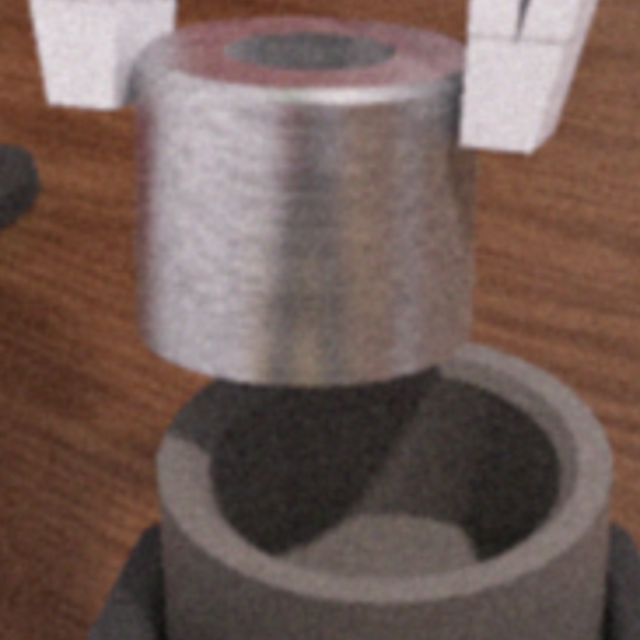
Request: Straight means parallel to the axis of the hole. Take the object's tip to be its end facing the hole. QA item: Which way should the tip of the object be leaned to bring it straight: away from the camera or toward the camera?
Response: The tip should be leaned 11° away from the camera.
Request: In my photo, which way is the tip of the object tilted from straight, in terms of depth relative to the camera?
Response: Toward the camera
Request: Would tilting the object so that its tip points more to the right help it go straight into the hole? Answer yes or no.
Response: yes
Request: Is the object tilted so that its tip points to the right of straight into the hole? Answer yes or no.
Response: no
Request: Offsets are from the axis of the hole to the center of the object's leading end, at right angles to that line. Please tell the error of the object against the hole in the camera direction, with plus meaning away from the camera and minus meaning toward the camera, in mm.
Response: +8.4 mm
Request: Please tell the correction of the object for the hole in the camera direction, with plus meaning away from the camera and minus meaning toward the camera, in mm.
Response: -8.4 mm
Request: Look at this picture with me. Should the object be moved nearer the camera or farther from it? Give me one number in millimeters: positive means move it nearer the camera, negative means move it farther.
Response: +8.4 mm
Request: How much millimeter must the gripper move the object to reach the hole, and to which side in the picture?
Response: 5.0 mm to the right
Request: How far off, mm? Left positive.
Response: 5.0 mm
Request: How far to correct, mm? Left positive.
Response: -5.0 mm
